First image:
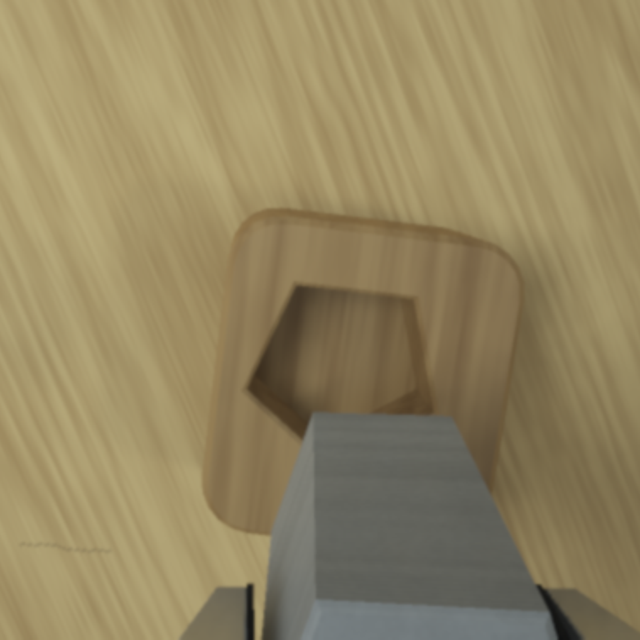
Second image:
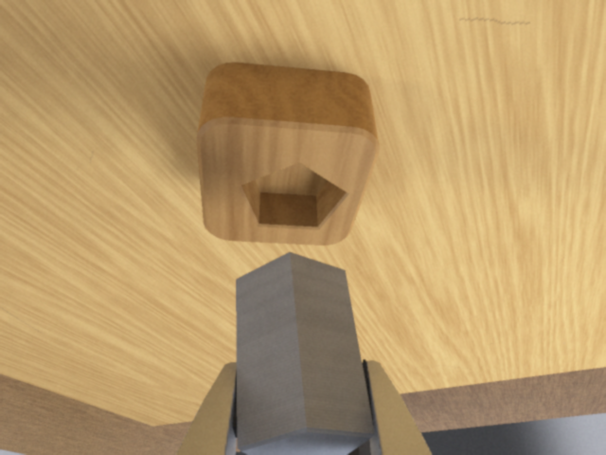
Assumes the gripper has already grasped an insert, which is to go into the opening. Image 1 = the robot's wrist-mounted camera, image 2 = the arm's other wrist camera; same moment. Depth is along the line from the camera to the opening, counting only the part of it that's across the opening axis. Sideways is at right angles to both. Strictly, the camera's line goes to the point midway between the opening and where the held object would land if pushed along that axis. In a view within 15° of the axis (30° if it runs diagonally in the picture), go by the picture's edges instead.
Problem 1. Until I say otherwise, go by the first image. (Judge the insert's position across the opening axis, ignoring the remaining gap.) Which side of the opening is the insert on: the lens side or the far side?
the far side
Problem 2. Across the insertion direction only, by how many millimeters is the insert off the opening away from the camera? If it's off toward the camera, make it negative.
+8.0 mm
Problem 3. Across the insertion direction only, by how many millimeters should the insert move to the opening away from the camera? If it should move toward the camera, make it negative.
-8.0 mm
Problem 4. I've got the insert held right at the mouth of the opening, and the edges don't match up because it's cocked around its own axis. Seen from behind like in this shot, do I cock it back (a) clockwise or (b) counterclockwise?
a
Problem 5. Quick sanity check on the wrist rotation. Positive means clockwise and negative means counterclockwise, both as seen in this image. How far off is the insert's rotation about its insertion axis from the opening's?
-7°
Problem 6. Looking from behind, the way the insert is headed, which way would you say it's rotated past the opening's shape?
Counterclockwise.
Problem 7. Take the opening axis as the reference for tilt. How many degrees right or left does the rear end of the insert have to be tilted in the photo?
5° right.
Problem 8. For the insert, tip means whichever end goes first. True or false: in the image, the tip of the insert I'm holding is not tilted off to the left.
True
